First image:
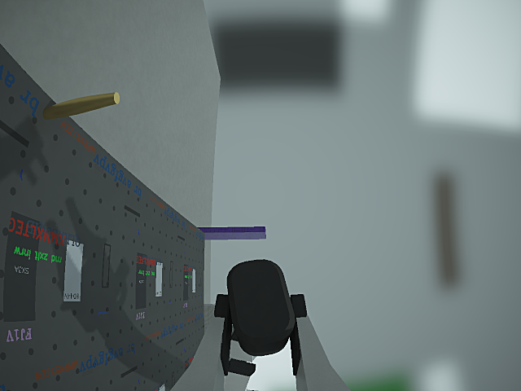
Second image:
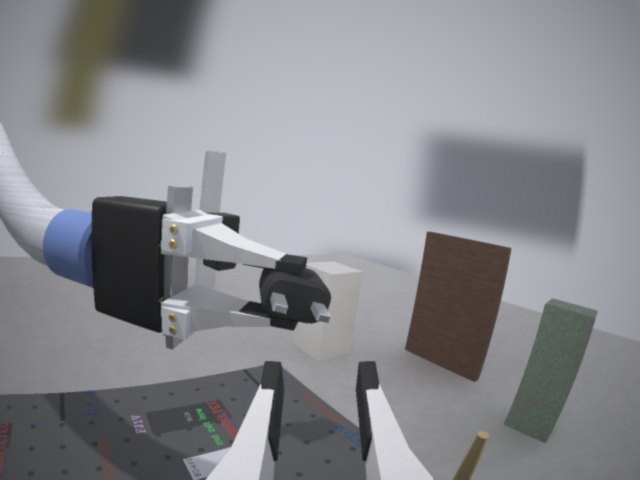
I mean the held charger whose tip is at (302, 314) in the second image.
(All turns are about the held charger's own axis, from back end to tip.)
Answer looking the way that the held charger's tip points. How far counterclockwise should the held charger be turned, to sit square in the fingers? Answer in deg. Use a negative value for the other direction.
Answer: -11
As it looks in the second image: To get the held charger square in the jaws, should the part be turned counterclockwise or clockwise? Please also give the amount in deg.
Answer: Counterclockwise, 11 degrees
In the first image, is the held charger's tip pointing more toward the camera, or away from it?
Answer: Away
